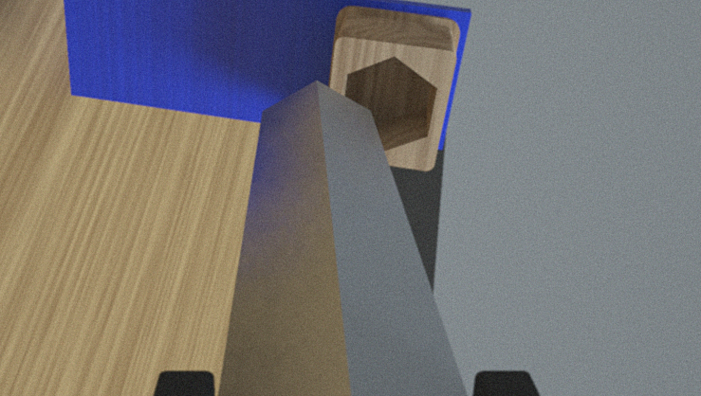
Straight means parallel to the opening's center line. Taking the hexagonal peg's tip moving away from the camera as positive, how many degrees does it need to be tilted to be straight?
-7.3°

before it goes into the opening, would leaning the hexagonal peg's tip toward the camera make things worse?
no

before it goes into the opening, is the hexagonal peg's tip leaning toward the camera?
no

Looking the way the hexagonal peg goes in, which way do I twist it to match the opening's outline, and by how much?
Clockwise, 5.5°

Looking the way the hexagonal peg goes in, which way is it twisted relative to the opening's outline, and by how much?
Counterclockwise, 5.5°

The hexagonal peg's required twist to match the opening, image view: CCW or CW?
CW

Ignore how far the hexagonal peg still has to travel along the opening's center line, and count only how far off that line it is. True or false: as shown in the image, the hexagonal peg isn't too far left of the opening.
False

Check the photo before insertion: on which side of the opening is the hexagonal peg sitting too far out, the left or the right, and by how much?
The left, 15.2 mm

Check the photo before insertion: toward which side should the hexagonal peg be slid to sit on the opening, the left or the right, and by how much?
The right, 15.2 mm

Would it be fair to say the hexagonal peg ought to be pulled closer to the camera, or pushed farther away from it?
pushed

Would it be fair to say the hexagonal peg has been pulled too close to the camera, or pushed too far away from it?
pulled

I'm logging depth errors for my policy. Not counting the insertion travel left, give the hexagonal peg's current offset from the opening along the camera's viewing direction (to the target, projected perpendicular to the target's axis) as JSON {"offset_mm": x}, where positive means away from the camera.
{"offset_mm": -2.0}

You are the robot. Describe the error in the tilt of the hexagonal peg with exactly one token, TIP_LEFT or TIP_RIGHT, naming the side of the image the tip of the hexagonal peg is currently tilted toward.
TIP_LEFT
